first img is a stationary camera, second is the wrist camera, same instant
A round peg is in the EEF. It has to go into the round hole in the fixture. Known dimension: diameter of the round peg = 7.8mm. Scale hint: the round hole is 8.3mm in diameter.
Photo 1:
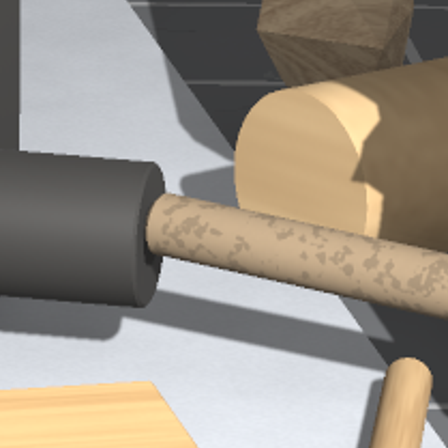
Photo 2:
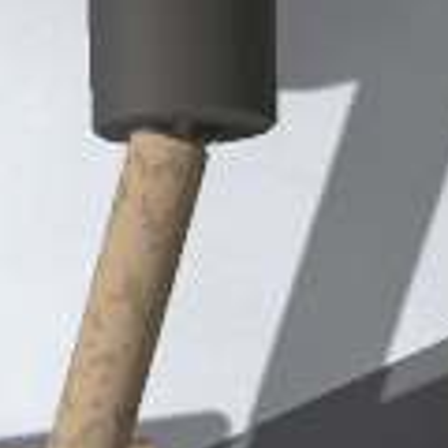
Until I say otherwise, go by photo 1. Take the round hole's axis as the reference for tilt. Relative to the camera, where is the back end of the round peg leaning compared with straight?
Toward the camera
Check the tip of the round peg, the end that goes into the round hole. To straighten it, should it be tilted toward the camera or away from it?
Toward the camera
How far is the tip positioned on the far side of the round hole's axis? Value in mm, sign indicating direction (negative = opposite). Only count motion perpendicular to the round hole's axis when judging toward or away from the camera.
-2.0
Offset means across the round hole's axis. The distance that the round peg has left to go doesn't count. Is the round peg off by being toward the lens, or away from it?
Toward the lens, 2.0 mm.
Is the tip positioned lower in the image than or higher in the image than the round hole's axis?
Higher
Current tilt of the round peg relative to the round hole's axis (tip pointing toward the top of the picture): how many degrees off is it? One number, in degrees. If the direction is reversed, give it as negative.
7
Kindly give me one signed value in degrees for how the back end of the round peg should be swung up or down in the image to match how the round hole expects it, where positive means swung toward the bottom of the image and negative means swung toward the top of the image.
-7°
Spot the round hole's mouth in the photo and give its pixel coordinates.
[151, 235]
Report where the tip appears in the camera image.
[157, 222]
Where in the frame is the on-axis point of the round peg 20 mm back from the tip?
[302, 254]
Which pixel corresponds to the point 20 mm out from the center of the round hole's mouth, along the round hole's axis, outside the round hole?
[311, 249]
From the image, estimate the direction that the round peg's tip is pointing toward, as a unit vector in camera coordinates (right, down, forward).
[-0.93, -0.20, 0.30]
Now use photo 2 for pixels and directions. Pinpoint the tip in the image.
[172, 137]
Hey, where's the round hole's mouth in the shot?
[184, 130]
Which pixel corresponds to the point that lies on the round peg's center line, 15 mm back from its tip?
[130, 290]
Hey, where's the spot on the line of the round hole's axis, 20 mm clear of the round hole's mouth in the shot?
[190, 336]
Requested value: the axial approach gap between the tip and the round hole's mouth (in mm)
1.1
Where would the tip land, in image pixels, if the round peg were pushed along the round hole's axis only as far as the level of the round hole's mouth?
[171, 126]
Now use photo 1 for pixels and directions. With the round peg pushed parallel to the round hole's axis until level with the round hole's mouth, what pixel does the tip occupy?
[149, 221]
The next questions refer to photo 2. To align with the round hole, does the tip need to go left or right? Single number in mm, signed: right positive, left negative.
1.2
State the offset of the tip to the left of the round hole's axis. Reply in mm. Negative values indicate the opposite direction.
1.2
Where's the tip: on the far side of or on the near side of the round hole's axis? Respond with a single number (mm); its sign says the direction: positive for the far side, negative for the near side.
-2.2
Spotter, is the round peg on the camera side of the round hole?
Yes
